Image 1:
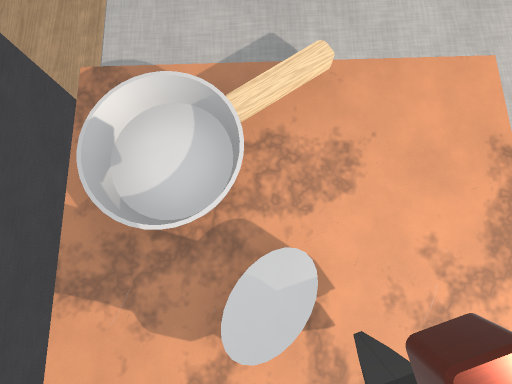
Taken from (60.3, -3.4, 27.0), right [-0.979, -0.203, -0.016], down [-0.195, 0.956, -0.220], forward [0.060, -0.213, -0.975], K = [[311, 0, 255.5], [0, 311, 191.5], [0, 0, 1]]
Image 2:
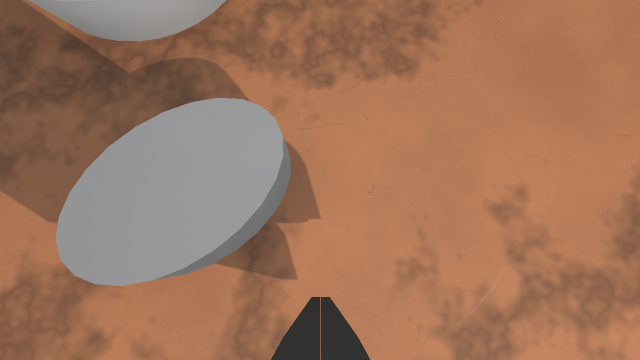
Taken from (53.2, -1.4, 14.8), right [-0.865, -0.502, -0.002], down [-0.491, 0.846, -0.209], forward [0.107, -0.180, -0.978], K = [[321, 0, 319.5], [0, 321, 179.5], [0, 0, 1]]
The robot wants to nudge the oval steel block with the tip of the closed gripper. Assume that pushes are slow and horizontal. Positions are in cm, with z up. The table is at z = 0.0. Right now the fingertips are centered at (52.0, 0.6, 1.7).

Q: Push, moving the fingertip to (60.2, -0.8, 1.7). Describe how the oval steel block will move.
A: It slides along with almost no turn.
